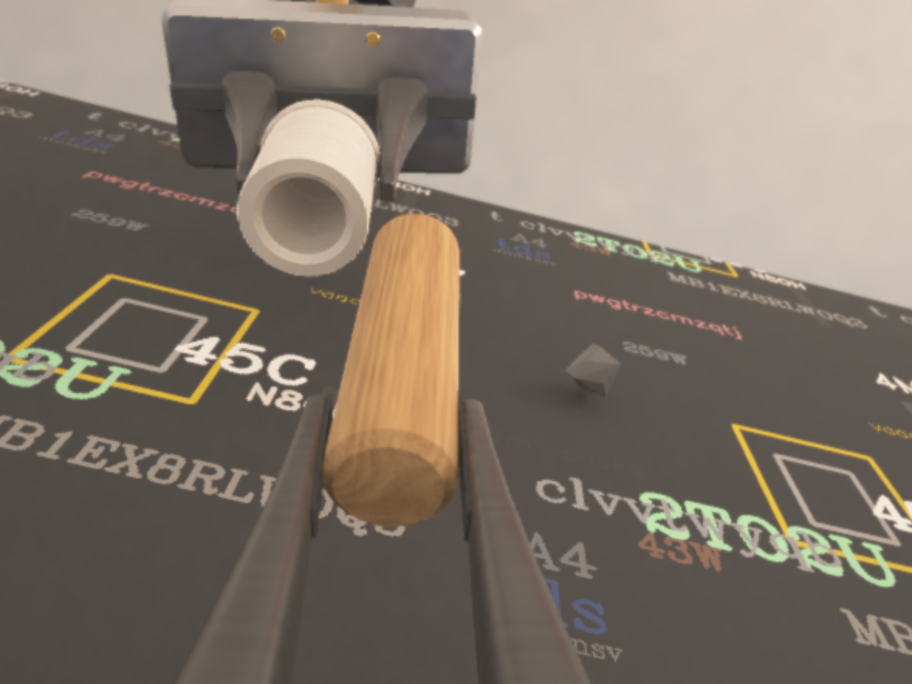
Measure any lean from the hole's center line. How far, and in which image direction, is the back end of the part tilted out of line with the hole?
3° to the left
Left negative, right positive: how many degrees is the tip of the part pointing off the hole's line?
3°
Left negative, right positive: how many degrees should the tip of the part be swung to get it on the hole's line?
-3°
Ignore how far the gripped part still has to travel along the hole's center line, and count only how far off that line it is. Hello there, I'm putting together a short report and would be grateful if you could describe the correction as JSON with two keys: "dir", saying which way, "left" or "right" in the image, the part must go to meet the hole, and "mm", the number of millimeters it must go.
{"dir": "left", "mm": 29.2}
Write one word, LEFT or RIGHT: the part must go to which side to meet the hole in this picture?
LEFT
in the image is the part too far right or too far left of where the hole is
too far right
